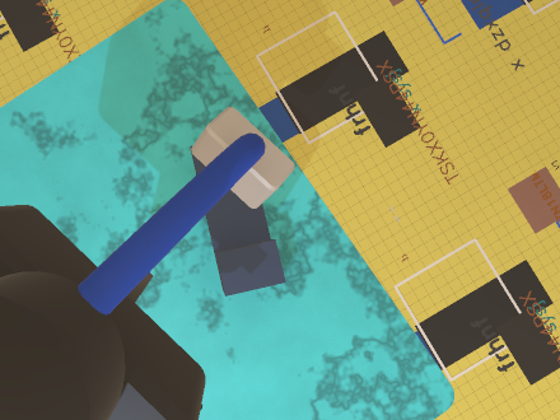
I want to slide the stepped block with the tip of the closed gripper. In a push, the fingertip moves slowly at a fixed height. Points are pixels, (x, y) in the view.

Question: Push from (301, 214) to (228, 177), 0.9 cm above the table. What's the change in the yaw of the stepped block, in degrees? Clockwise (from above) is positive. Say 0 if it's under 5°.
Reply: -24

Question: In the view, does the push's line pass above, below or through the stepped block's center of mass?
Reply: Above it

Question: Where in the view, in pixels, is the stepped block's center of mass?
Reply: (238, 229)
